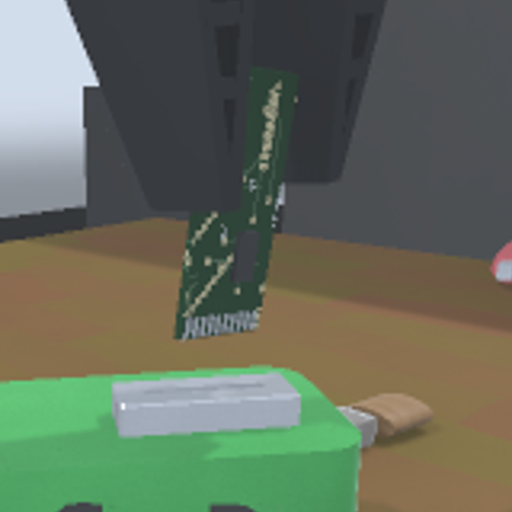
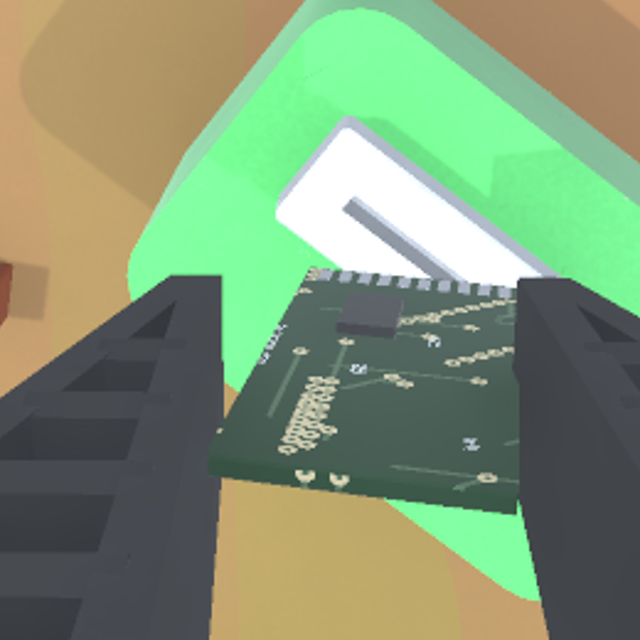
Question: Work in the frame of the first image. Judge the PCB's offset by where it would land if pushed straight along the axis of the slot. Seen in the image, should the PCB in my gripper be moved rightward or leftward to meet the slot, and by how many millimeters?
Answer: Leftward, 2 mm
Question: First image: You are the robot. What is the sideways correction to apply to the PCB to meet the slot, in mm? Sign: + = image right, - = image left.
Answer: -2 mm
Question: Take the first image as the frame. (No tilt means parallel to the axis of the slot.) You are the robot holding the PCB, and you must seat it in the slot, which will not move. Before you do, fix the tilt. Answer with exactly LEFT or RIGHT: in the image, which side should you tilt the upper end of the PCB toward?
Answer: LEFT
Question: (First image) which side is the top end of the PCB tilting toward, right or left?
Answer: right
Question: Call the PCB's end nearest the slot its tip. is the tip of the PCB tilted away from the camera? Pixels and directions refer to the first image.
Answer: no
